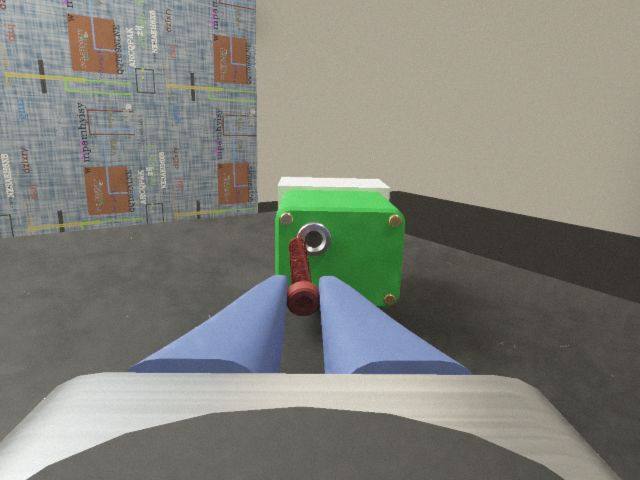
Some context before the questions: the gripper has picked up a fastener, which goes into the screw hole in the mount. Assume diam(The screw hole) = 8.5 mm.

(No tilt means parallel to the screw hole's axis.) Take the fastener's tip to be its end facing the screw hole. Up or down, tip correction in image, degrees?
Down 12°
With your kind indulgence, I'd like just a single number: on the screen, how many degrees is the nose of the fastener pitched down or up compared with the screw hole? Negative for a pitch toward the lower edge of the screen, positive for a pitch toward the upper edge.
+12°
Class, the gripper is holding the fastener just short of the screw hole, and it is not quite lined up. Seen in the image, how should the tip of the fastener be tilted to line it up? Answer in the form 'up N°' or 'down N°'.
down 12°
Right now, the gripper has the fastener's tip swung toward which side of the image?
Left
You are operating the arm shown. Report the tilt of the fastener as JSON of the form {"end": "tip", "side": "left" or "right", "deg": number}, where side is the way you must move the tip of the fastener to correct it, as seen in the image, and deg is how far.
{"end": "tip", "side": "right", "deg": 4}
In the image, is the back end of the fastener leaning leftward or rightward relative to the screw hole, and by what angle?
Rightward, 4°
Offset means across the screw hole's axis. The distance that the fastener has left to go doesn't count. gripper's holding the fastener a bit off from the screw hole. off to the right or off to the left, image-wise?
to the left
